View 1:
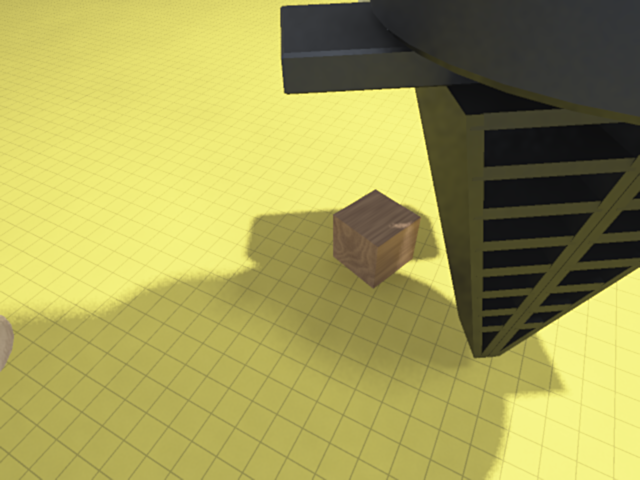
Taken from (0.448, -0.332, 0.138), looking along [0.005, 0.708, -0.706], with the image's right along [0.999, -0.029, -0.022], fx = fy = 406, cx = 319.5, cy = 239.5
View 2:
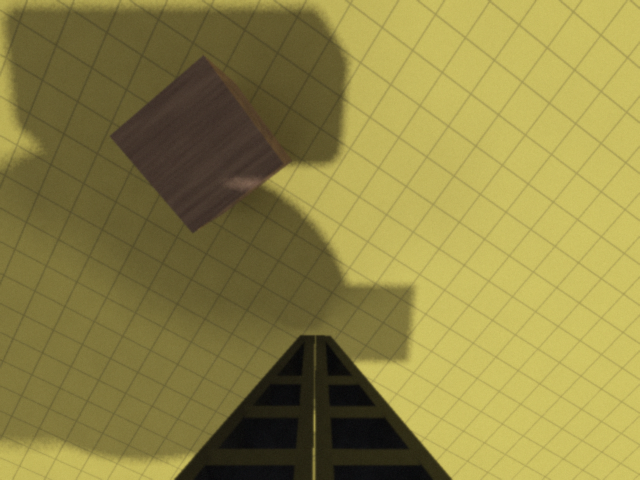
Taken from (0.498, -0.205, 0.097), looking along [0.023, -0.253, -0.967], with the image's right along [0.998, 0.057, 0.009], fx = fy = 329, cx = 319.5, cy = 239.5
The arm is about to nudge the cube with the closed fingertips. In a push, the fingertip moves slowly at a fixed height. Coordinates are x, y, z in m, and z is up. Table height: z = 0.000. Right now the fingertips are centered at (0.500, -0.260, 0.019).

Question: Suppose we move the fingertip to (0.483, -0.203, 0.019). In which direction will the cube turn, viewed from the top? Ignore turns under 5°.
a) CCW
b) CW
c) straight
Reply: a

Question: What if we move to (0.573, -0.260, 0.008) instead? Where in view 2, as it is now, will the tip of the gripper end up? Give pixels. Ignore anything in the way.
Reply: (550, 349)
